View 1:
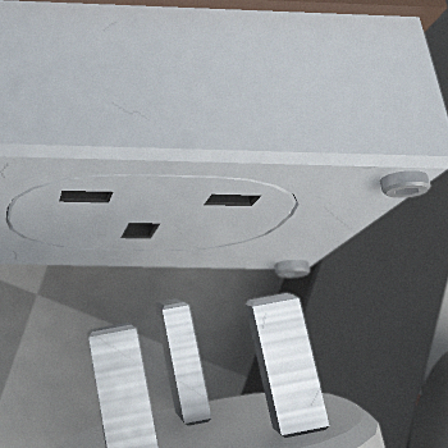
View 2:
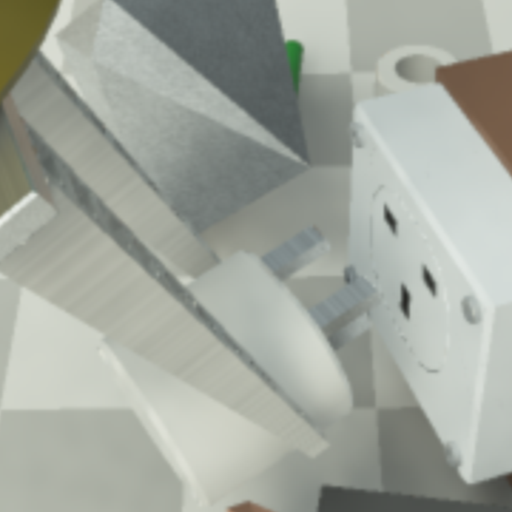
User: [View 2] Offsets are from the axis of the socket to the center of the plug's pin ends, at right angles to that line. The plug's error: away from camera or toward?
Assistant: Toward the camera.
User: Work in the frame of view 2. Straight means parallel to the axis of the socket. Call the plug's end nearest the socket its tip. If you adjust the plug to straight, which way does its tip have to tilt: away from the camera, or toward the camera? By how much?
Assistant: Away from the camera, 4 degrees
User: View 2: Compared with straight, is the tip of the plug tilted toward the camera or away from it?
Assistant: The tip is tilted 4° toward the camera.
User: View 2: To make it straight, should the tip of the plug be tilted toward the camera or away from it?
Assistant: The tip should be tilted 4° away from the camera.
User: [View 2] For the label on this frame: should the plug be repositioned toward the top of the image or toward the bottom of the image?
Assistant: Bottom
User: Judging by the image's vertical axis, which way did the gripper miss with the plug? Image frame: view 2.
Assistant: Up
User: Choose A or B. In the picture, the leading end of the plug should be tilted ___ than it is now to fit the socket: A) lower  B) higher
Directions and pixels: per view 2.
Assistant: A
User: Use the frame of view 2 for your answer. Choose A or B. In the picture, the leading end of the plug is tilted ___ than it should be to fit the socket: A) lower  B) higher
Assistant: B
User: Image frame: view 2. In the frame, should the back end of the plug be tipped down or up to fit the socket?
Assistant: up
